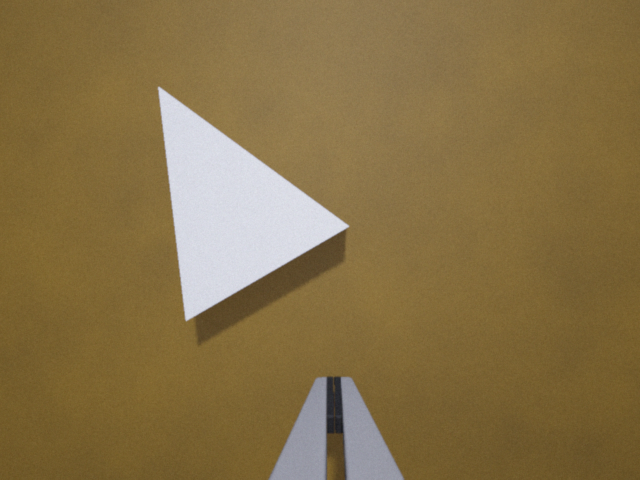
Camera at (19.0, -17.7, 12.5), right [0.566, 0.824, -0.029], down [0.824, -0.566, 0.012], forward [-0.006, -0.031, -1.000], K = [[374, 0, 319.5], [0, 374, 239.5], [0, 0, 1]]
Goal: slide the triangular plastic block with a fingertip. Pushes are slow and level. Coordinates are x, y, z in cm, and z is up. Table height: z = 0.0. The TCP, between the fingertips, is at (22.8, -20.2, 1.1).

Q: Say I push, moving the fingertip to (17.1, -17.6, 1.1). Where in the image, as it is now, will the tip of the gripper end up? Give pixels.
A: (298, 183)

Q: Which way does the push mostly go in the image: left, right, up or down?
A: up

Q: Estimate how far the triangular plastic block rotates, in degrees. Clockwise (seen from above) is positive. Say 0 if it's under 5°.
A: -37

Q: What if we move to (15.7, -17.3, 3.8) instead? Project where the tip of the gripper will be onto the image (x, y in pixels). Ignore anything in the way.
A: (264, 106)

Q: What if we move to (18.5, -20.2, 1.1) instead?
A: (253, 267)

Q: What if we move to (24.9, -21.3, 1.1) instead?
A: (342, 458)
